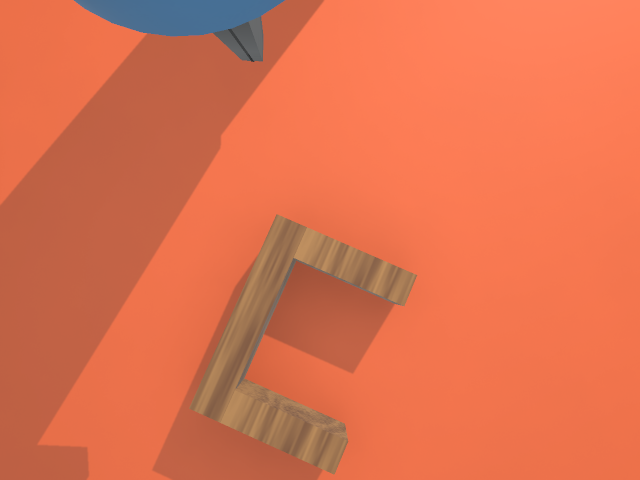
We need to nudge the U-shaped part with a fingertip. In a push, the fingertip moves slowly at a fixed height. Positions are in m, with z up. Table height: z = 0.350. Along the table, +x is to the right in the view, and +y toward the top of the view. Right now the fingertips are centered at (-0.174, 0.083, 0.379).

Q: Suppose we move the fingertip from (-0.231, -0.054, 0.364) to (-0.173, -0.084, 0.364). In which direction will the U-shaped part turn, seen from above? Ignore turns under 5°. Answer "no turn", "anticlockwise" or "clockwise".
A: anticlockwise
